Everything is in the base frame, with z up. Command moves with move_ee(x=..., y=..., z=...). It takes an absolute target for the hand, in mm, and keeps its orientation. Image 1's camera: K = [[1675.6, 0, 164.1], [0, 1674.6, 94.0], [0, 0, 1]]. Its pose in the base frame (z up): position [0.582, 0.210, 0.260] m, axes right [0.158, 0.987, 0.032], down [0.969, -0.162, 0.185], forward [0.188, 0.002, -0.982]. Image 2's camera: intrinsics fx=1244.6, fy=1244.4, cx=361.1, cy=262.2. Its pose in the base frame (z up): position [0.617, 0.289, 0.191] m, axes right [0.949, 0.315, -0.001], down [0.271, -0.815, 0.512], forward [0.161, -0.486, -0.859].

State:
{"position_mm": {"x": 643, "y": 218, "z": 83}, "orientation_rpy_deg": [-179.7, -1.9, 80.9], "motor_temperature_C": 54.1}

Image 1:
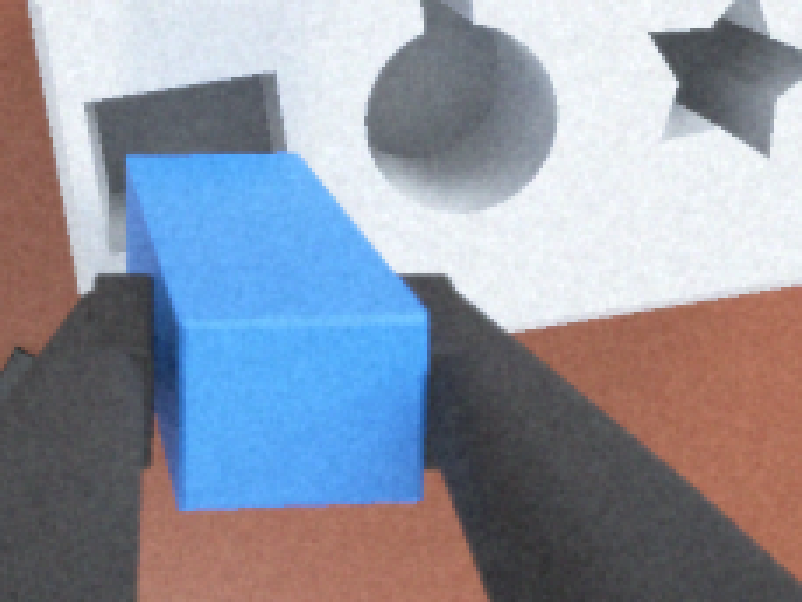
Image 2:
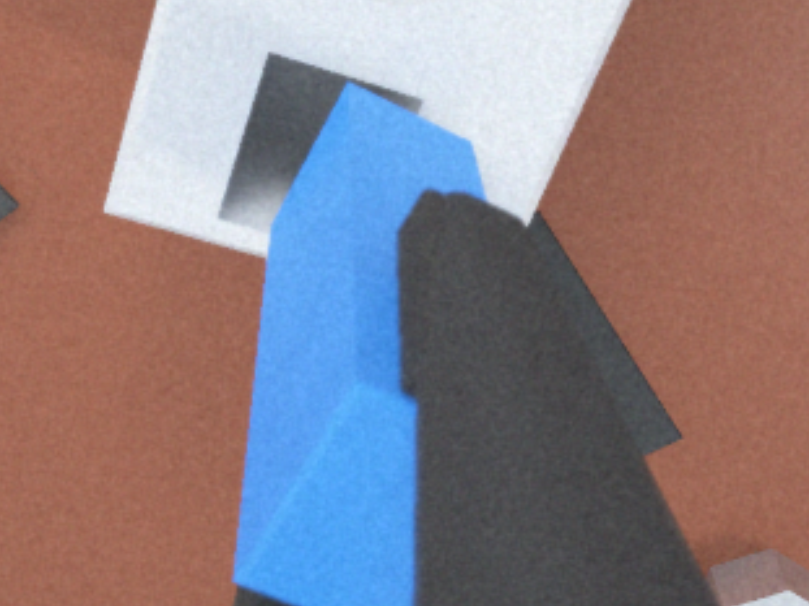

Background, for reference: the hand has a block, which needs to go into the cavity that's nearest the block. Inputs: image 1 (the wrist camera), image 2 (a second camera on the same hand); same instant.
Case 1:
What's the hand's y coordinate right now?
218

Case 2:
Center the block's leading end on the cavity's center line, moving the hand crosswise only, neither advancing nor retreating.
move_ee(x=636, y=217, z=83)

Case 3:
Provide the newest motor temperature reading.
54.1 C

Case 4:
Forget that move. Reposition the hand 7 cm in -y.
move_ee(x=643, y=148, z=83)
